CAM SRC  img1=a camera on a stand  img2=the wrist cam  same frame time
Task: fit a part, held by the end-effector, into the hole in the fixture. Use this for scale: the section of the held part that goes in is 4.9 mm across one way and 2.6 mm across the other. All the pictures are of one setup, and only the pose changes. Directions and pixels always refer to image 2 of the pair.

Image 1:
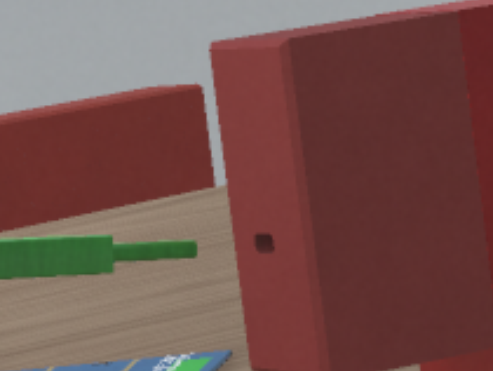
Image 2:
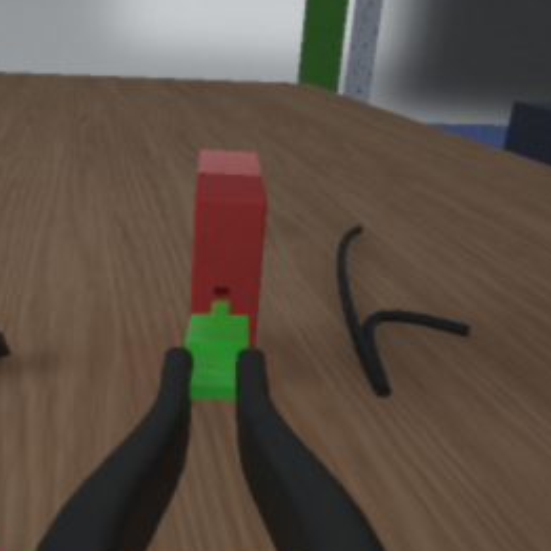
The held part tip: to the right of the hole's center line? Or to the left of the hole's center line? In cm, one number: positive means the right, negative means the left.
-0.01

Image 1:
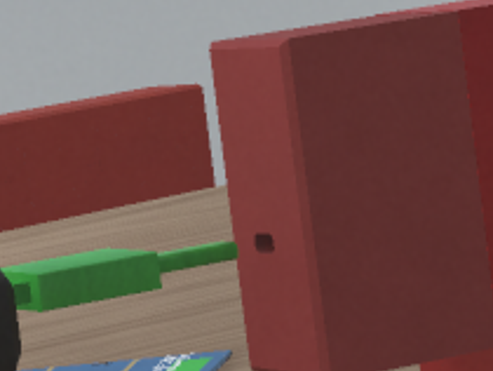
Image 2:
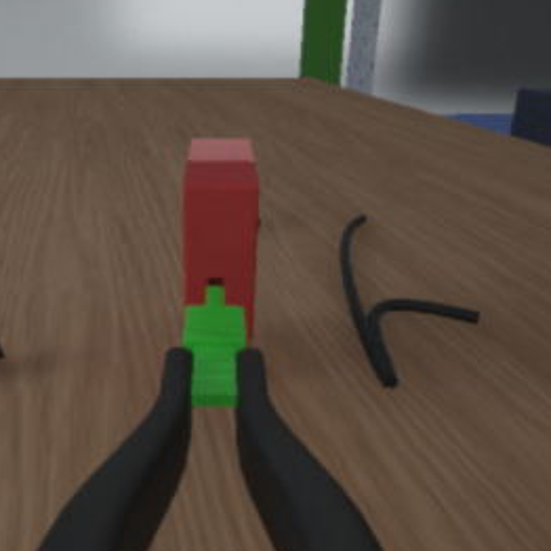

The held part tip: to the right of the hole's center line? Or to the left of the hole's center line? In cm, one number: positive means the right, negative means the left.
0.00

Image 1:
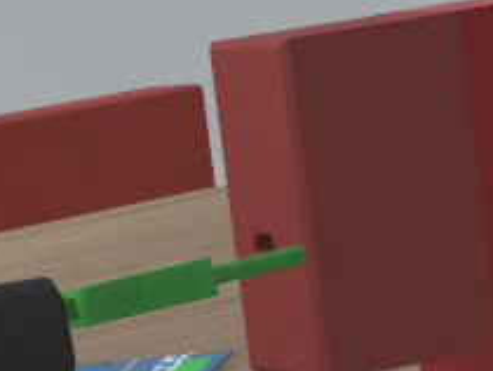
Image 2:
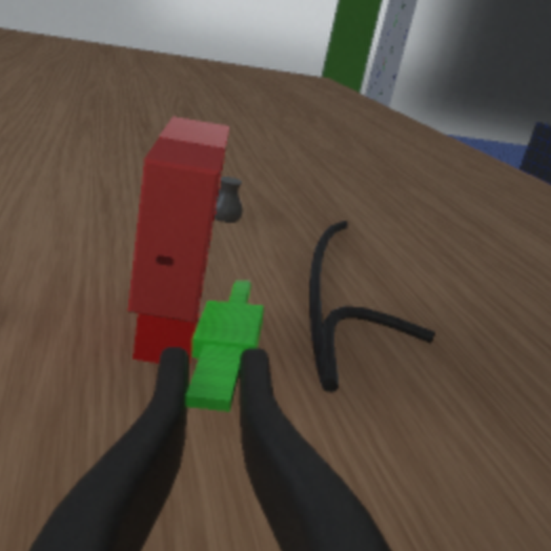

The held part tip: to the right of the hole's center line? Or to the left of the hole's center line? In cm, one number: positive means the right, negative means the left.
2.34

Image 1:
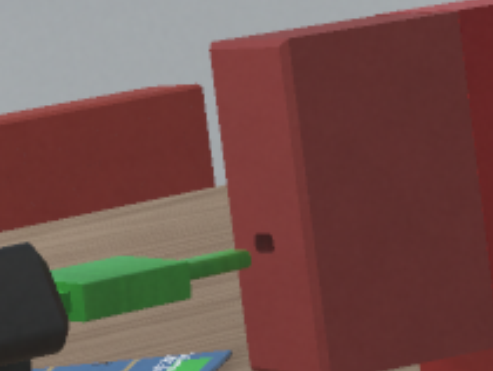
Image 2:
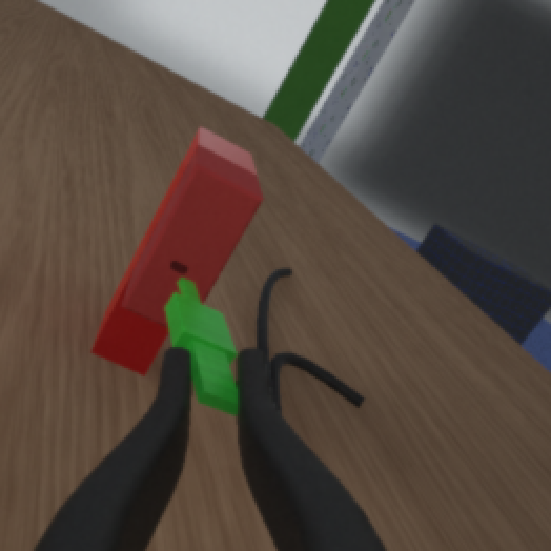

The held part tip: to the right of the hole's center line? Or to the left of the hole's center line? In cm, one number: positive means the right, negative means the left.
0.27

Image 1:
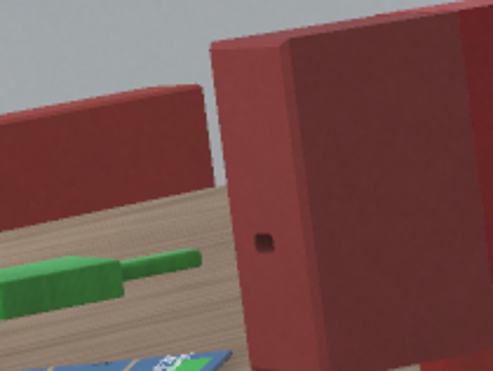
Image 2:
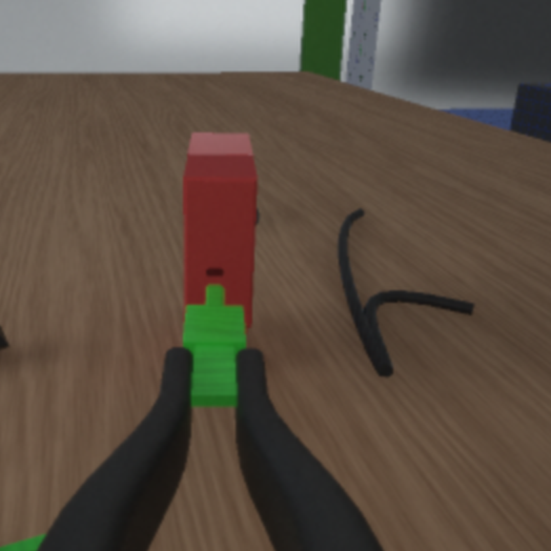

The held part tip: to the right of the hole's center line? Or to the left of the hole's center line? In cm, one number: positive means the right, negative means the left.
0.00

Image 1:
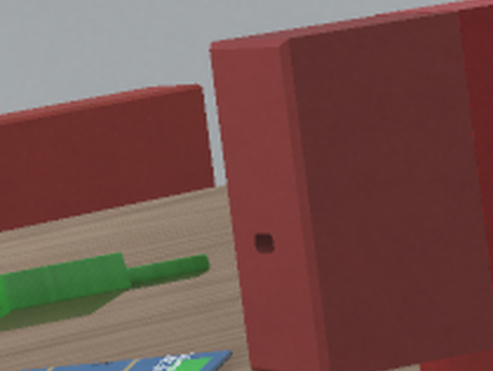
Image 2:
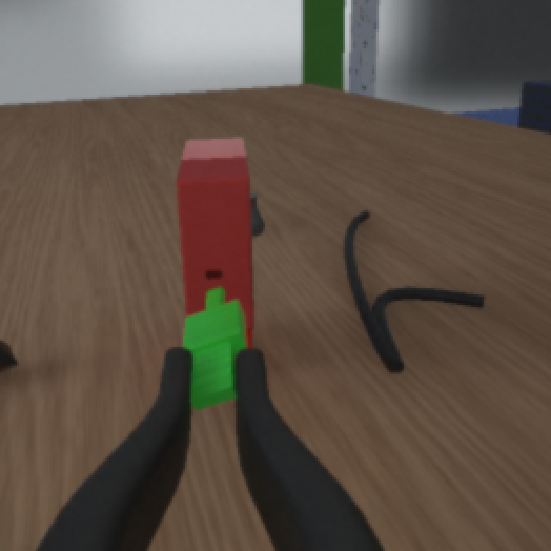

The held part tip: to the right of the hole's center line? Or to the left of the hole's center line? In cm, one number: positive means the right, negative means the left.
0.06
